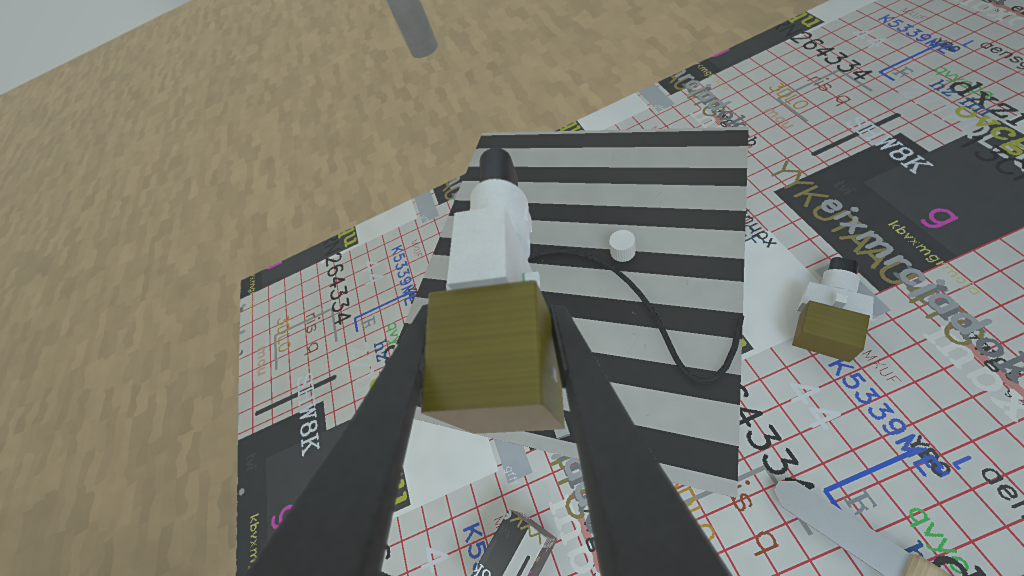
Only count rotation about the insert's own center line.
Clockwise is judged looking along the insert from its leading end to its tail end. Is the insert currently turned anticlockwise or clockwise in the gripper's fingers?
clockwise
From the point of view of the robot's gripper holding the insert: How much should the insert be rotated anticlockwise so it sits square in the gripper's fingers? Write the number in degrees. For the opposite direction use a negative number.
-16
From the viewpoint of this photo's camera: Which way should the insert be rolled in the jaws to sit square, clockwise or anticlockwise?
clockwise
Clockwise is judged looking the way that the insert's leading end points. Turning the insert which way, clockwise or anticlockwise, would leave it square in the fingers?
clockwise
